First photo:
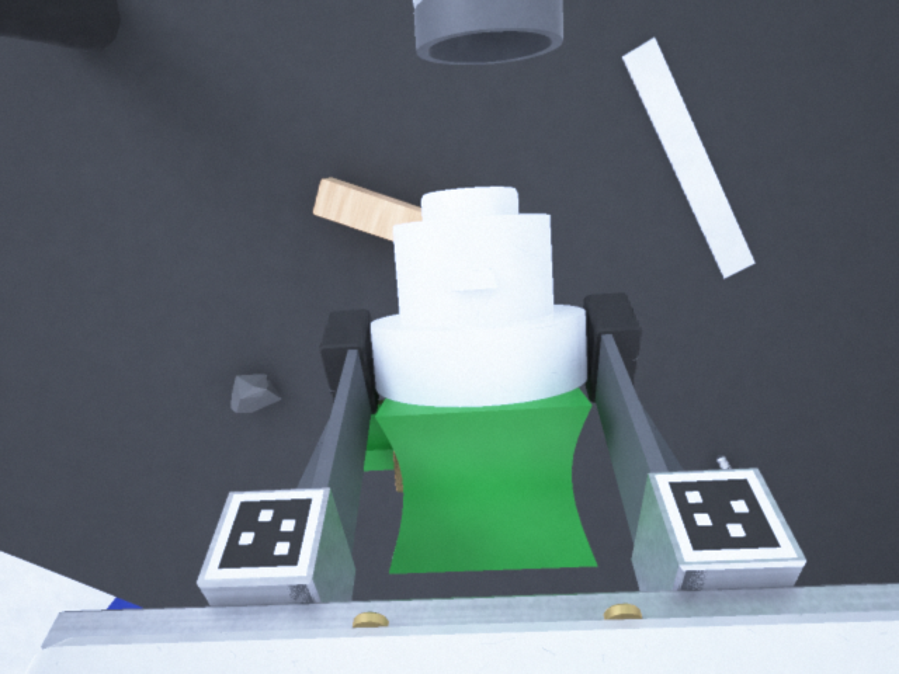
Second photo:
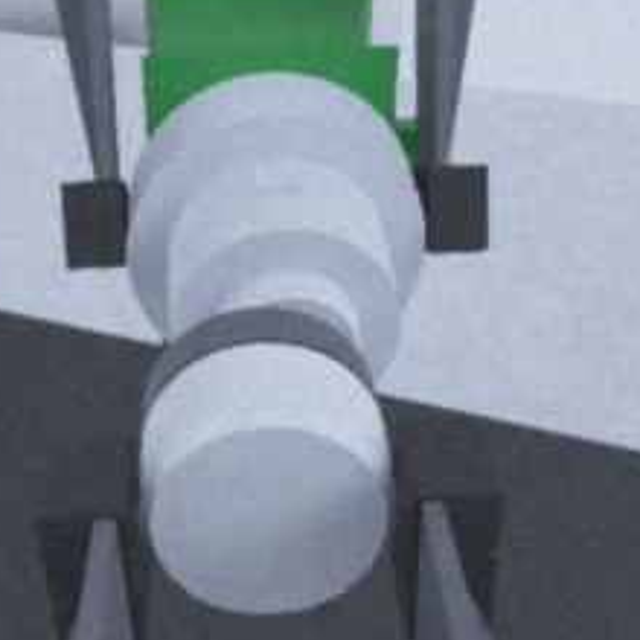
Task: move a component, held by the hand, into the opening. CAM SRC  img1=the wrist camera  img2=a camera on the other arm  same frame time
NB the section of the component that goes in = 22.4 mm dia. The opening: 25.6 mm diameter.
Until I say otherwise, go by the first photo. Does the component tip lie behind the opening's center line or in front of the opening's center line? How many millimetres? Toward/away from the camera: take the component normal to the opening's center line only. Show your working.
The first photo: tip at (469, 192), opening at (488, 48)
The second photo: tip at (288, 357), opening at (260, 409)
Let g be the gap along the axis, d the offset away from the first photo's camera, and s the offset to the right in the first photo
s ≈ -5.6 mm
In the first photo it looks 29.8 mm out along the axis: 0.98 g + 0.21 d = 29.8
In the second photo it looks 7.5 mm out along the axis: 0.55 g - 0.83 d + 0.06 s = 7.5
Solving: g = 28.4 mm, d = 9.4 mm
Answer: Behind, 9.4 mm

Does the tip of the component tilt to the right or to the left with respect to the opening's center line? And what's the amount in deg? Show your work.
Tip at (469, 192)
50 mm back along its center line: (481, 402)
If it were straight, that would be at (478, 396)
The difference has a component of 3.5 px to the right
At about 4.04 px/mm, that's 3.5 / 4.04 = 0.9 mm
Its back end leans asin(0.9 / 50) = 1° that way, so its tip points to the left
Answer: Left, 1 deg

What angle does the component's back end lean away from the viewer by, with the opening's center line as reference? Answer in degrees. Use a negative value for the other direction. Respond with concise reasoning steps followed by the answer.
Tip at (469, 192)
50 mm back along its center line: (481, 402)
If it were straight, that would be at (478, 396)
The difference has a component of 6.1 px toward the viewer
At about 1.36 px/mm, that's 6.1 / 1.36 = 4.5 mm
Its back end leans asin(4.5 / 50) = 5° that way, so its tip points away from the viewer
Answer: -5
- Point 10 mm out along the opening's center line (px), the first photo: (490, 100)
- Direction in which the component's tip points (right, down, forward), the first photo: [-0.07, -0.99, -0.14]
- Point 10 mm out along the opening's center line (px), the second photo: (257, 368)
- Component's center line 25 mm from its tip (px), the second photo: (277, 269)
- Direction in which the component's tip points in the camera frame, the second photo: [0.03, 0.69, -0.72]
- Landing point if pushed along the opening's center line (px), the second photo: (301, 467)
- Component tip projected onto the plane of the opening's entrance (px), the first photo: (462, 60)
